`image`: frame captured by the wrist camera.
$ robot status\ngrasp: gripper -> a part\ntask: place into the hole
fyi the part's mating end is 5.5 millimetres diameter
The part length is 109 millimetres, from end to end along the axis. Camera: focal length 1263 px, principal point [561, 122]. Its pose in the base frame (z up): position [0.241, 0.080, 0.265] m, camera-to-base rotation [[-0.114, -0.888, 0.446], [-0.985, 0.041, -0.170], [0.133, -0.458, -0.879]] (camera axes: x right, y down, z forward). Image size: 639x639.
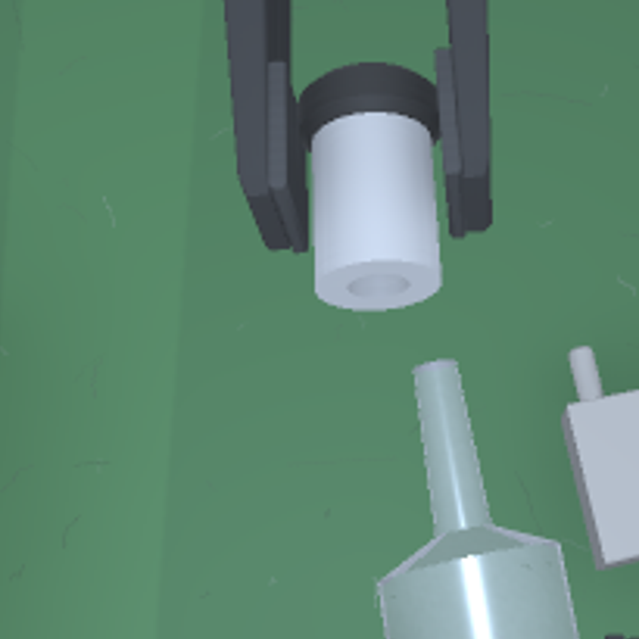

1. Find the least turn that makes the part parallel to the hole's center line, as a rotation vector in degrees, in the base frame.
[0, 7, -6]

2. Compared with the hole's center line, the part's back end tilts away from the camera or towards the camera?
Away

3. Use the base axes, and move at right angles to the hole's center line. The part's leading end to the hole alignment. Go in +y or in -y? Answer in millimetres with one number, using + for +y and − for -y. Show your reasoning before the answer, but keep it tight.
Move right ≈ -5.3 mm, along [0.00, -1.00, 0.04]
Move away from the camera ≈ 1.1 mm, along [-0.05, -0.04, -1.00]
y: -5.3 × -1.0 + 1.1 × -0.04 = 5.3 mm
So: 5.3

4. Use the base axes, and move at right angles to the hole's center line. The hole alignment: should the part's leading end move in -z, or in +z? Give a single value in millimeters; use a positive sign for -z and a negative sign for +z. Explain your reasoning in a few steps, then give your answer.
Move right ≈ -5.3 mm, along [0.00, -1.00, 0.04]
Move away from the camera ≈ 1.1 mm, along [-0.05, -0.04, -1.00]
z: -5.3 × 0.04 + 1.1 × -1.0 = -1.3 mm
So: 1.3

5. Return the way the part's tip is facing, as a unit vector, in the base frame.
[0.99, 0.11, 0.07]

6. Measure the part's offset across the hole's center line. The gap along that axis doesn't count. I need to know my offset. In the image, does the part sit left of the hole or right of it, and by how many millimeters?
Right of it, 5.3 mm

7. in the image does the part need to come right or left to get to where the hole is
left

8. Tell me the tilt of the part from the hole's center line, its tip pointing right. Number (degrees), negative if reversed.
-6

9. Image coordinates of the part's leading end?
[434, 365]

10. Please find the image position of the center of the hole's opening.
[378, 286]

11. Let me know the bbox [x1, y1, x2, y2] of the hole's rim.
[347, 273, 409, 298]

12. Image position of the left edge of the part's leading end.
[413, 369]

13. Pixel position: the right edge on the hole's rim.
[409, 283]

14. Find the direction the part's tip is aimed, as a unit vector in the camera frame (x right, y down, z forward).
[-0.21, -0.91, 0.37]

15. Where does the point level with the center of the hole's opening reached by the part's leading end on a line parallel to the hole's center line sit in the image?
[428, 278]
